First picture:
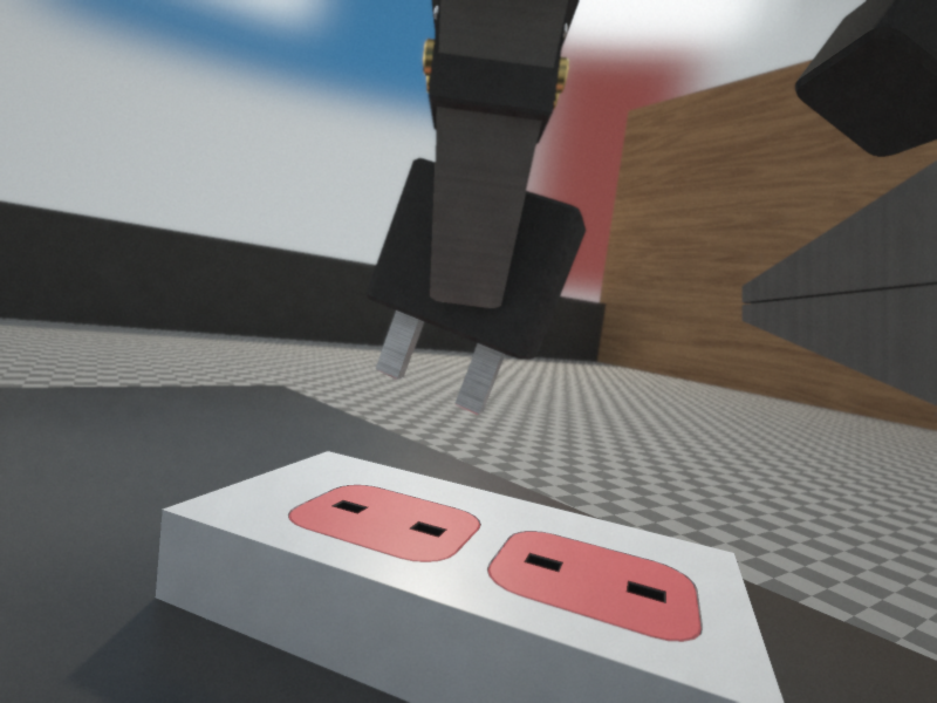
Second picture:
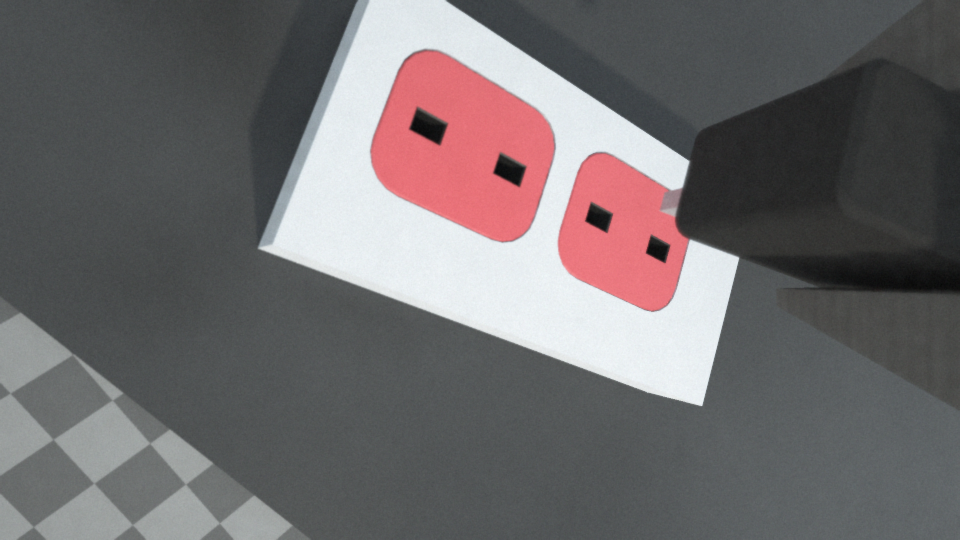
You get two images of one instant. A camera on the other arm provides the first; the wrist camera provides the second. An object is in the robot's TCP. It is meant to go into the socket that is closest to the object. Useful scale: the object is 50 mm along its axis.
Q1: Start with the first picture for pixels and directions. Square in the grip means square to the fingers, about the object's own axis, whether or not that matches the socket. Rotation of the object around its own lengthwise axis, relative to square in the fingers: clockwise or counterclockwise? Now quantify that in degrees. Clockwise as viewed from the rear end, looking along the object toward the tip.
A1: Clockwise, 17.1°
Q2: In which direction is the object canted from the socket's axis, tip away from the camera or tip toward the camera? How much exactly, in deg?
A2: Away, 2.0°
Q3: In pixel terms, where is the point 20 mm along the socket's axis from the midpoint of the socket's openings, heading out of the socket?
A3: [397, 439]
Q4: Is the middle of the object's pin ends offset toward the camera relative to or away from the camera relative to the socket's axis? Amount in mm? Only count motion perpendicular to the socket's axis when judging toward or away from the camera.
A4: 0 mm
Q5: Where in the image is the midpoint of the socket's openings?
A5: [388, 517]
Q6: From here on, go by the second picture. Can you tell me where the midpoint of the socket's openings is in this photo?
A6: [629, 233]
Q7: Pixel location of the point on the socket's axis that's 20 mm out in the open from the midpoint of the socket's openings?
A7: [689, 228]
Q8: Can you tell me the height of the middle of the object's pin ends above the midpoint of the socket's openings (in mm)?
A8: 33 mm
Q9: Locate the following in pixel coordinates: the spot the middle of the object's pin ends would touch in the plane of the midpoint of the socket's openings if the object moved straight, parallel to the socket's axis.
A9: [612, 232]
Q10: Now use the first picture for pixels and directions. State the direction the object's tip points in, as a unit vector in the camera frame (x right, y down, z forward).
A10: [-0.35, 0.93, 0.10]
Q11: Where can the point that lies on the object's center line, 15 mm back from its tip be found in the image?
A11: [449, 334]
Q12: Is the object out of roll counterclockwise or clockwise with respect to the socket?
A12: Counterclockwise
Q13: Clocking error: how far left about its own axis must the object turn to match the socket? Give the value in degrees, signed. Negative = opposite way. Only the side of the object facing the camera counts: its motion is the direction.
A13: 3.3
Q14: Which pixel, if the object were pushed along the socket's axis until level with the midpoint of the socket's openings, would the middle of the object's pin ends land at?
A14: [411, 520]
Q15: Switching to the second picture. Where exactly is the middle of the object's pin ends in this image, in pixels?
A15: [717, 223]
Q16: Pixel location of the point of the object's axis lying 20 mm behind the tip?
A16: [792, 212]
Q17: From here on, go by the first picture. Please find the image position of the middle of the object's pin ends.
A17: [427, 391]
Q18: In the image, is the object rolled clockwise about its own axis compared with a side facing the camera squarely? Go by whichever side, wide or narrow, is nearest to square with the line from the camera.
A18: Yes
